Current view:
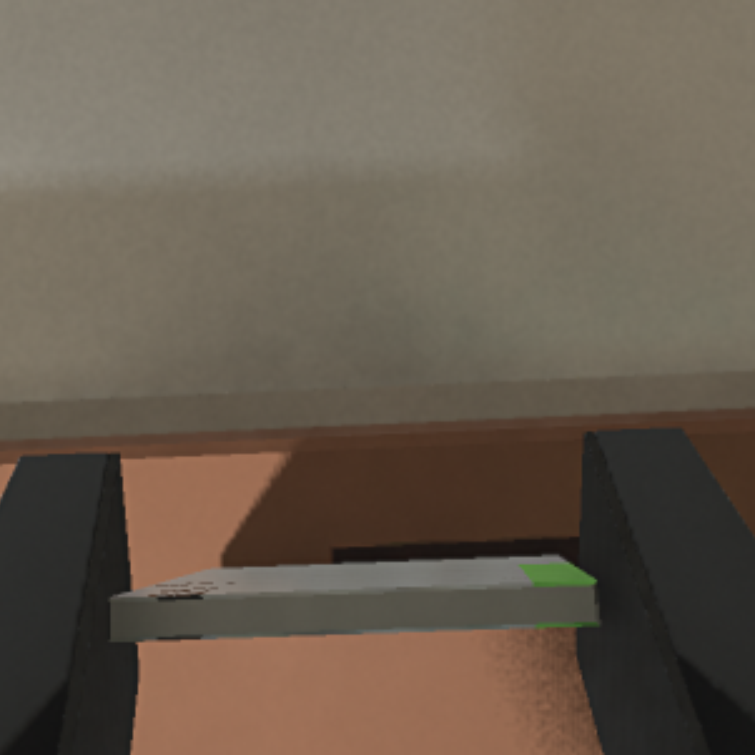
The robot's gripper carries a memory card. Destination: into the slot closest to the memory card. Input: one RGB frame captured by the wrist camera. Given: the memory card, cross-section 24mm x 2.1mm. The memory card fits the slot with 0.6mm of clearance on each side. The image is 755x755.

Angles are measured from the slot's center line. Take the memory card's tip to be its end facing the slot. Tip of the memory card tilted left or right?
Right

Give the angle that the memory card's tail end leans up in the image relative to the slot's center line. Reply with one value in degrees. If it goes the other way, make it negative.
4

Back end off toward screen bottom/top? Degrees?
Toward screen top, 4°

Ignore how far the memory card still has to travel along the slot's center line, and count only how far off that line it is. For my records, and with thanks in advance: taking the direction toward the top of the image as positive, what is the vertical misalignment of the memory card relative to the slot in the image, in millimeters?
-0.6 mm

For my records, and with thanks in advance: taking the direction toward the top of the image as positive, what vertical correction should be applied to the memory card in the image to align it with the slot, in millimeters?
+0.6 mm

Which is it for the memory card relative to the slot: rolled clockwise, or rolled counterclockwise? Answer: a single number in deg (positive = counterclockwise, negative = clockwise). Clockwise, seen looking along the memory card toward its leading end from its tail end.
0

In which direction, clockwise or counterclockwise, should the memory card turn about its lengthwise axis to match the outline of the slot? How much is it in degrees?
0°
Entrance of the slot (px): [512, 564]
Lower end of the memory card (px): [382, 578]
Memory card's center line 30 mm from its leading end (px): [352, 609]
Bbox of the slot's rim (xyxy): [332, 532, 692, 596]
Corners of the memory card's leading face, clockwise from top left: [209, 568], [557, 555], [560, 587], [210, 600]
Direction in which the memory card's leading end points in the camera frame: [0.09, 0.23, 0.97]
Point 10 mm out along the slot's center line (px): [533, 582]

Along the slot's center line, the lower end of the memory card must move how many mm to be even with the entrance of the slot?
Hard to tell from nearly end-on: about 0 to 12 mm. A side view would help.
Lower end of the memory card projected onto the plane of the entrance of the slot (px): [381, 574]
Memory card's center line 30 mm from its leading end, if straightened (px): [414, 651]
